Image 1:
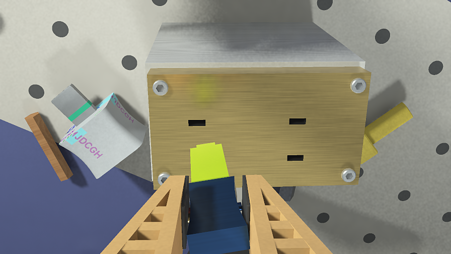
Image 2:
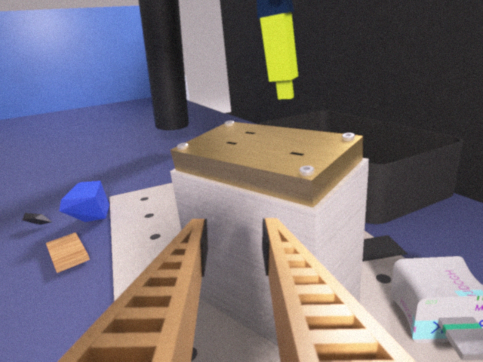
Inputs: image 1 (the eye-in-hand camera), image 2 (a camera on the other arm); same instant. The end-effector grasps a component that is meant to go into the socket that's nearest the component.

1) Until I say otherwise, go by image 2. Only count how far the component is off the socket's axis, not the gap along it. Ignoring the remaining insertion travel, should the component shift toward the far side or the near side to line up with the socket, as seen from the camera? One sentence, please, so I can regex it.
It should shift toward the near side.
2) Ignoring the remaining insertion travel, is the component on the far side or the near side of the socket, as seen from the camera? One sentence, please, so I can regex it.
It is on the far side.
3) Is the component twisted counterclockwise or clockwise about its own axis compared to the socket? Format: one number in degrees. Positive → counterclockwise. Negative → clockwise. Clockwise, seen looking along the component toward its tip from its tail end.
8
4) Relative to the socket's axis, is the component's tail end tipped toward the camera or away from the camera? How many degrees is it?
1 degree away
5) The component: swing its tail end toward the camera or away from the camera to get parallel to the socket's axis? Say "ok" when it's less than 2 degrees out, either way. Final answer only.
ok
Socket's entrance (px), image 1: (196, 122)
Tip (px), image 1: (206, 146)
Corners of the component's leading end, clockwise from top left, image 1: (196, 144), (214, 142), (215, 147), (197, 150)
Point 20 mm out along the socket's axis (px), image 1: (196, 139)
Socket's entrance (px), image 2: (296, 153)
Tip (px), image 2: (286, 98)
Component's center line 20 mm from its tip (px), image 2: (280, 53)
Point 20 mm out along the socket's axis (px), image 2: (293, 115)
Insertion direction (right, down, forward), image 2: [0.15, 0.88, 0.45]
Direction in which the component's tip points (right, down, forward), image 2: [0.18, 0.88, 0.43]
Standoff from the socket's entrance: 28.1 mm
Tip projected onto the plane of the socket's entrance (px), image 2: (290, 152)
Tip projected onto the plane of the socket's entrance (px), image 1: (205, 122)
